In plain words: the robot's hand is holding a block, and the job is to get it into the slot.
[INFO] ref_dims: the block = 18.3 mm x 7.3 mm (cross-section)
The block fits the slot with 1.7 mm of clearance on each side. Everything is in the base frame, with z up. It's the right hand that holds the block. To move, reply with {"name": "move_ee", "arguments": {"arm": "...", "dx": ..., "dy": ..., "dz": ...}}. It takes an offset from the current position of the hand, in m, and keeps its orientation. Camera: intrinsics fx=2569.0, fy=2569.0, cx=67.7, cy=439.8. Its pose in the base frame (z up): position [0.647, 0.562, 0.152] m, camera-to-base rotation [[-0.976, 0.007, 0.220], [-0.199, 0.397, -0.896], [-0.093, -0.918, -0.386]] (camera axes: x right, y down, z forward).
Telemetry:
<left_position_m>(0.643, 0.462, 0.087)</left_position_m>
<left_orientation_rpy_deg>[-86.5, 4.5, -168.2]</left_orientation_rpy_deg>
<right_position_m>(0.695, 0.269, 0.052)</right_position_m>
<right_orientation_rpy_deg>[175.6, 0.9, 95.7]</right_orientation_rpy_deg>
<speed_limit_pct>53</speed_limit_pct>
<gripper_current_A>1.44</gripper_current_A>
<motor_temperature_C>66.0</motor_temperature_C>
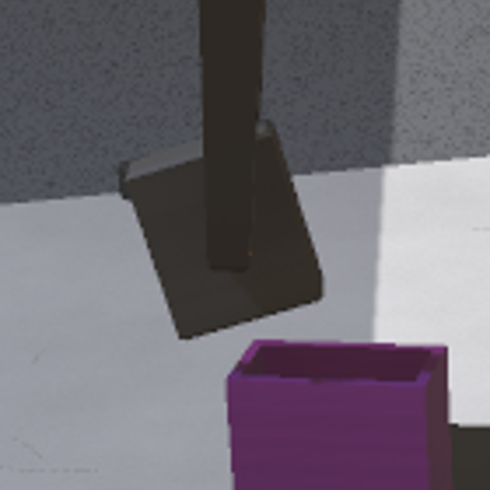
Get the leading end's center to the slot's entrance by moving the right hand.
{"name": "move_ee", "arguments": {"arm": "right", "dx": -0.010, "dy": 0.000, "dz": -0.007}}
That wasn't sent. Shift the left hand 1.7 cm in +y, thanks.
{"name": "move_ee", "arguments": {"arm": "left", "dx": 0.000, "dy": 0.017, "dz": 0.000}}
